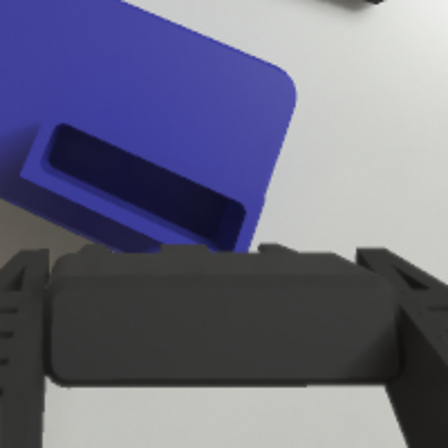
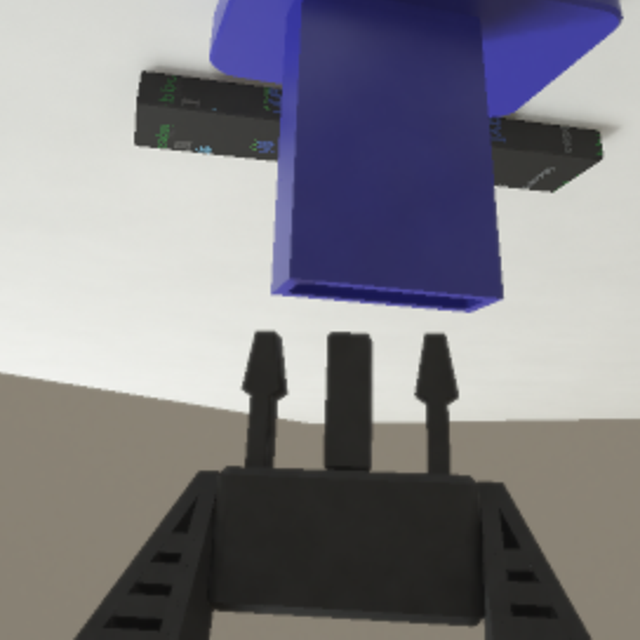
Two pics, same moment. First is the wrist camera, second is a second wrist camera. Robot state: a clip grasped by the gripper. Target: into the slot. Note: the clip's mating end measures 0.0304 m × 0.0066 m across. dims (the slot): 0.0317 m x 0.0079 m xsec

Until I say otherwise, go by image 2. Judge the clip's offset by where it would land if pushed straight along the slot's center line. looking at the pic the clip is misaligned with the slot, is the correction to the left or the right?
to the right

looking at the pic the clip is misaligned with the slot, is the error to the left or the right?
to the left

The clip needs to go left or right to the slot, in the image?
Right

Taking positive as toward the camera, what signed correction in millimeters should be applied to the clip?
-9.8 mm

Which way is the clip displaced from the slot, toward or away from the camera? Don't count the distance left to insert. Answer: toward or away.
toward
